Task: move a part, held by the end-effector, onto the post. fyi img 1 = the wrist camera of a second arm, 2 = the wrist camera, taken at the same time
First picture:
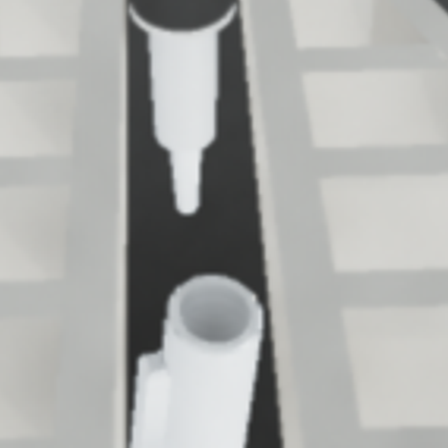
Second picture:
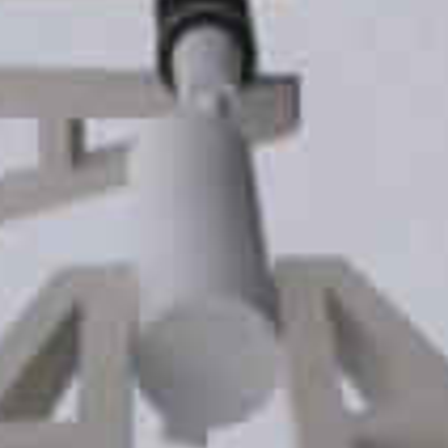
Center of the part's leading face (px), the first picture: [215, 312]
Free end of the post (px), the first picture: [186, 205]
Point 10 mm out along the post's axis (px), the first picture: [188, 273]
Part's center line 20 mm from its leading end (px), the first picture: [199, 431]
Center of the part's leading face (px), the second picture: [190, 166]
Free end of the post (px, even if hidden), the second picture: [215, 144]
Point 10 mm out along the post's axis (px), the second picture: [218, 182]
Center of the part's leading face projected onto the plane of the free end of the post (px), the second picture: [187, 115]
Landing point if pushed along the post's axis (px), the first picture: [214, 222]
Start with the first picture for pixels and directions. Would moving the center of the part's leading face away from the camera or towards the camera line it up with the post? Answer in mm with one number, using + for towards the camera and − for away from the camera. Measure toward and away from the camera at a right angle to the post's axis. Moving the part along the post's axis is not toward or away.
-2.1
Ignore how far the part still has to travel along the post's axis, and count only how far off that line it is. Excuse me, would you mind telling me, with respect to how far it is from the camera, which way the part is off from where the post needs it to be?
Too near the camera
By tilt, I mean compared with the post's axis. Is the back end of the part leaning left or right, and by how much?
Left, 5°
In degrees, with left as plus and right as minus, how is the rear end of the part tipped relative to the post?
+5°
